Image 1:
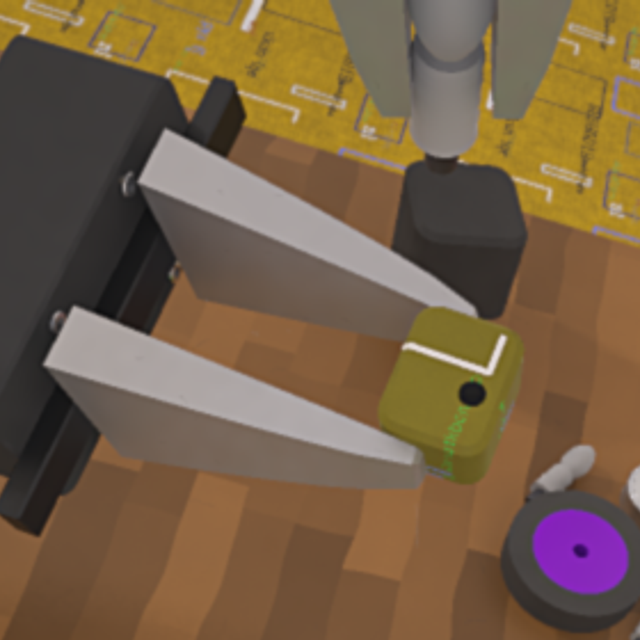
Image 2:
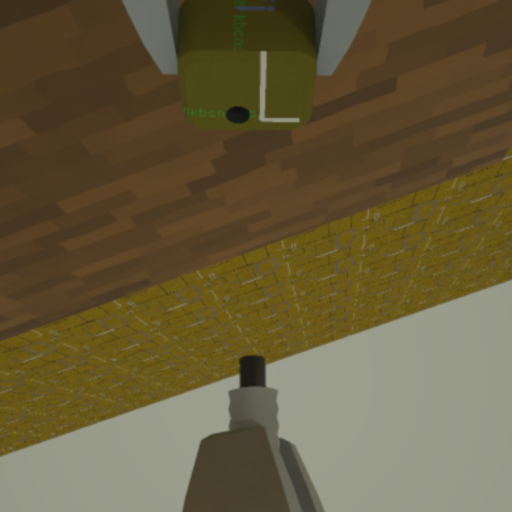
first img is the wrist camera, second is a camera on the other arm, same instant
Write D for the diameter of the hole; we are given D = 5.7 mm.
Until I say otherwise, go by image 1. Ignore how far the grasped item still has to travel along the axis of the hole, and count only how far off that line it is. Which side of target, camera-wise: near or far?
Far.

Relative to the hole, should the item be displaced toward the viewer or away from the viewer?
Toward the viewer

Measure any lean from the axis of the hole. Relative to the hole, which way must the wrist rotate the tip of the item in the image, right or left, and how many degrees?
Right, 4 degrees

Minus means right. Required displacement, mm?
-4.9 mm

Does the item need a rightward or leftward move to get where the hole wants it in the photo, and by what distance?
Rightward, 4.9 mm

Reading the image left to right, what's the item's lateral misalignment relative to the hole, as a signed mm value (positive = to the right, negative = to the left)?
-4.9 mm
